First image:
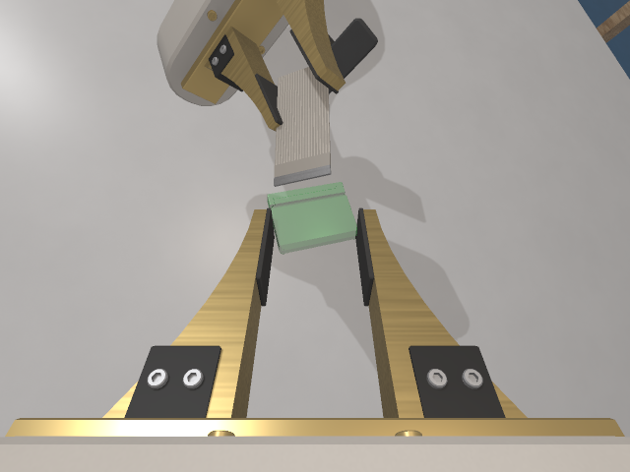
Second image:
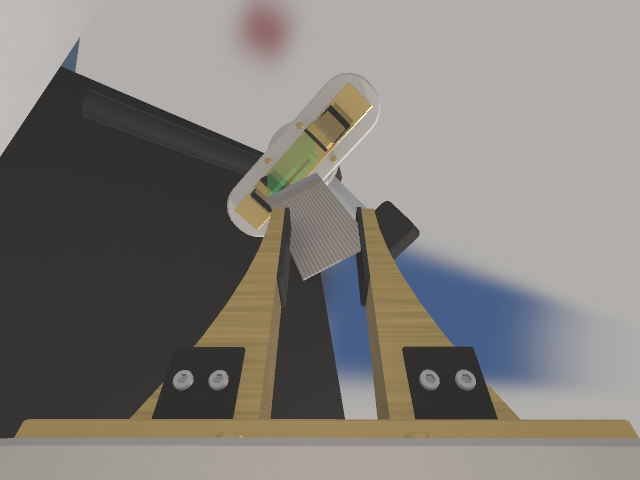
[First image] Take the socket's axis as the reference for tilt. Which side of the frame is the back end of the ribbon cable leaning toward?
Right

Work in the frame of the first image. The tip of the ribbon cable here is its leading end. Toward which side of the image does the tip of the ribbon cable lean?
Left

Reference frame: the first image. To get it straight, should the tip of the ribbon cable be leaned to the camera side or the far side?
Lean it 2° to the camera side.

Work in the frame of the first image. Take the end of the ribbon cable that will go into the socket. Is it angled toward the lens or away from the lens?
Away from the lens
